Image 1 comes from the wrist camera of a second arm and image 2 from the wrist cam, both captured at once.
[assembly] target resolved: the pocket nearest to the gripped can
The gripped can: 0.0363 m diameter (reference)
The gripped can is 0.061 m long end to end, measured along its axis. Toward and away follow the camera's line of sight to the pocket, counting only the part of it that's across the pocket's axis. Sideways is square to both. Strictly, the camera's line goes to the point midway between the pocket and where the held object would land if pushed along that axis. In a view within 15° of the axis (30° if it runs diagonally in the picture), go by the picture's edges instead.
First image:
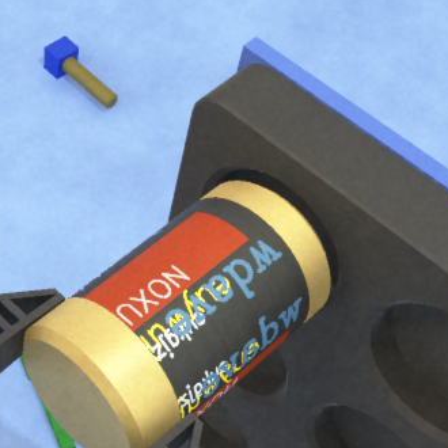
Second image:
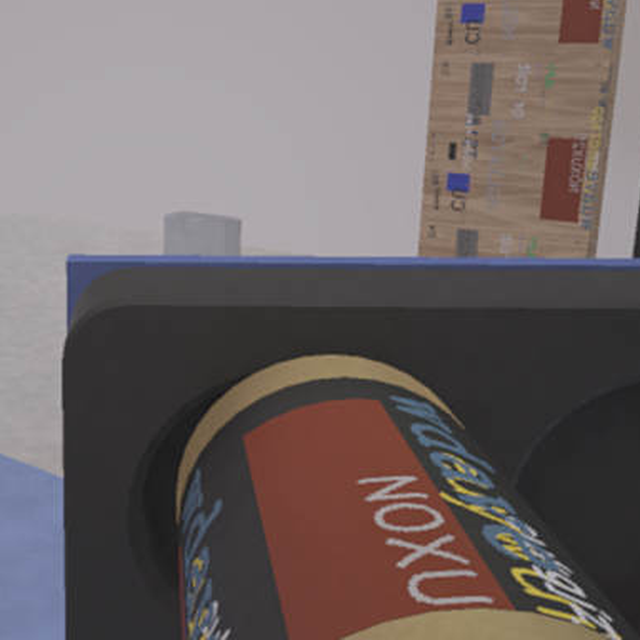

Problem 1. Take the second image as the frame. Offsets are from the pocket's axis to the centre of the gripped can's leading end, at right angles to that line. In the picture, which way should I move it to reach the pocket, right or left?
left
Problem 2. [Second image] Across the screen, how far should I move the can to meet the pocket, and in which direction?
6 mm to the left
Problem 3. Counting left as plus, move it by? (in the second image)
6 mm
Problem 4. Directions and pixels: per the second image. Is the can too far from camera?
No
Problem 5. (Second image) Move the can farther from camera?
Yes
